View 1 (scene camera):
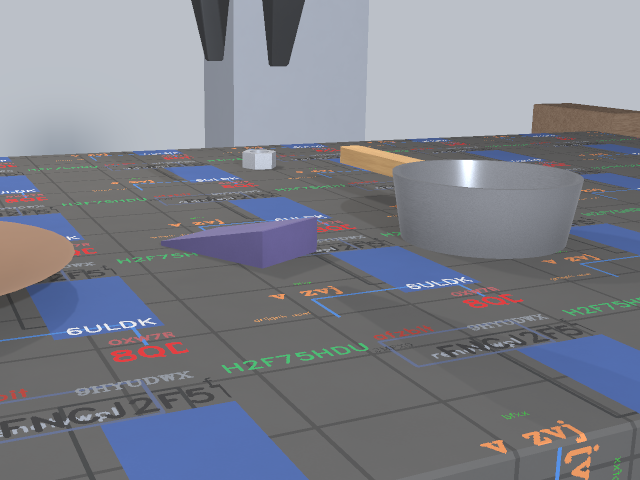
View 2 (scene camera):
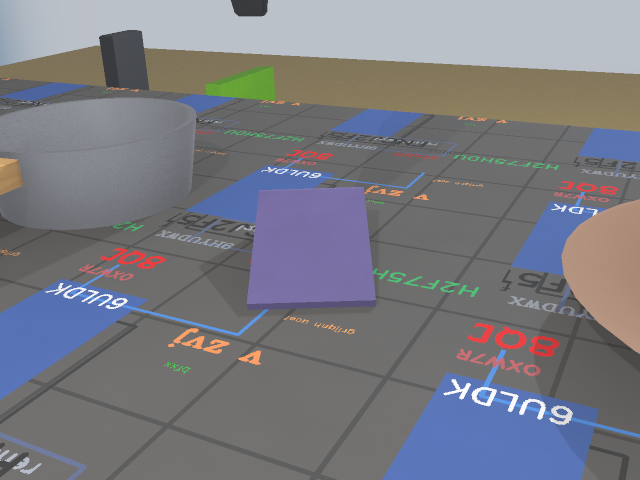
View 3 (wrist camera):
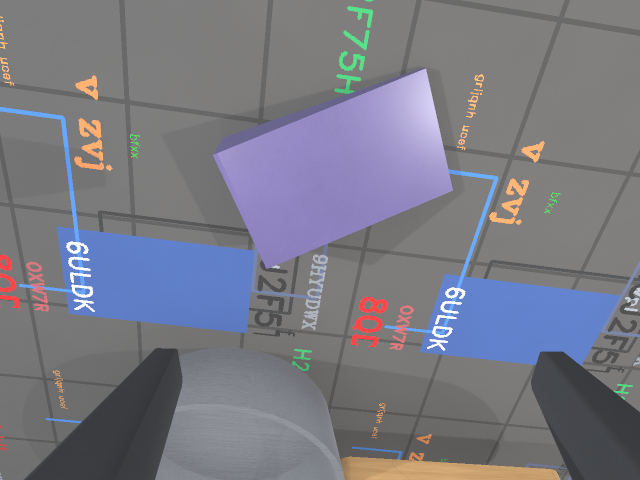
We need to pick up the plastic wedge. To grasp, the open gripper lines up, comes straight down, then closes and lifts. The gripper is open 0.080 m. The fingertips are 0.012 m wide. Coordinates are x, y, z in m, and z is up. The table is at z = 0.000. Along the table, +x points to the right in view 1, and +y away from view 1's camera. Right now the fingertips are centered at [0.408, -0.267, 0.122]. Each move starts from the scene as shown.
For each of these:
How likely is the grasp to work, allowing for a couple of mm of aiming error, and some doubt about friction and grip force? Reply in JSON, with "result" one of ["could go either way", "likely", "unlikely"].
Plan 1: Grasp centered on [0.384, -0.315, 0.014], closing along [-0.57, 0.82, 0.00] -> {"result": "unlikely"}
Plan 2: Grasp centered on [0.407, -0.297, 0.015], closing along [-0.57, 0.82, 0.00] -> {"result": "unlikely"}
